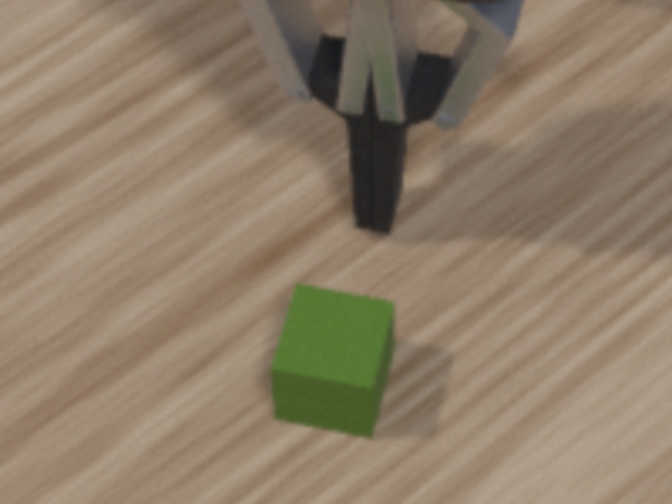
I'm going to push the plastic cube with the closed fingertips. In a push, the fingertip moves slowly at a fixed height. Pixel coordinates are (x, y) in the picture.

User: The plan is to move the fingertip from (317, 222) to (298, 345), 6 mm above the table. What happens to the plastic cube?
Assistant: It slides, and turns counterclockwise by about 25° (seen from above).
